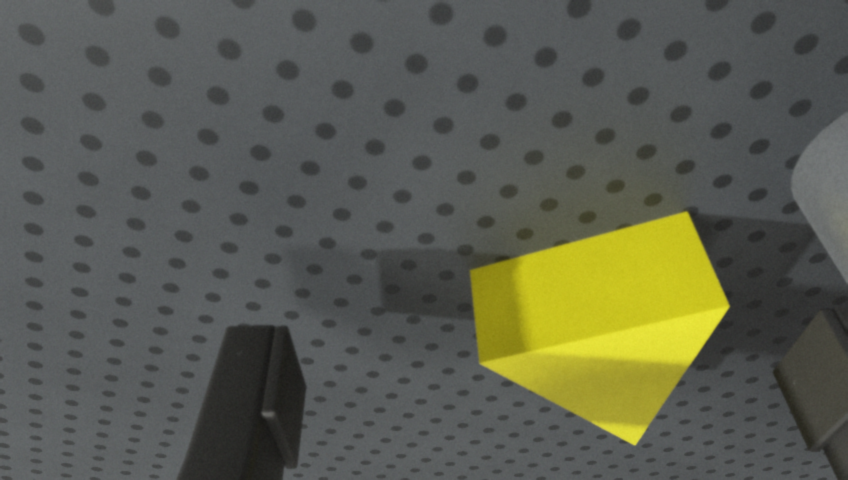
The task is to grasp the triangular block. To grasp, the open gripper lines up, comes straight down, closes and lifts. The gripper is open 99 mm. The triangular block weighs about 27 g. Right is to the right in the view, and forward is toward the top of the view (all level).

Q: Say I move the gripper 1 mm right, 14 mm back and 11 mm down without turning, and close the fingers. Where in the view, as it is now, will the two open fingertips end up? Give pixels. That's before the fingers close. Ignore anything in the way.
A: [316, 348] and [749, 335]

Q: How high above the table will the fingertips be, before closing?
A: 12 mm

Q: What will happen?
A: It's held firmly, and lifts cleanly.

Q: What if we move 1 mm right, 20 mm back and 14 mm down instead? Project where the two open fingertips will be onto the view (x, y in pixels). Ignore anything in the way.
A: [320, 351] and [735, 338]

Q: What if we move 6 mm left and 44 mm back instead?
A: [301, 451] and [694, 438]
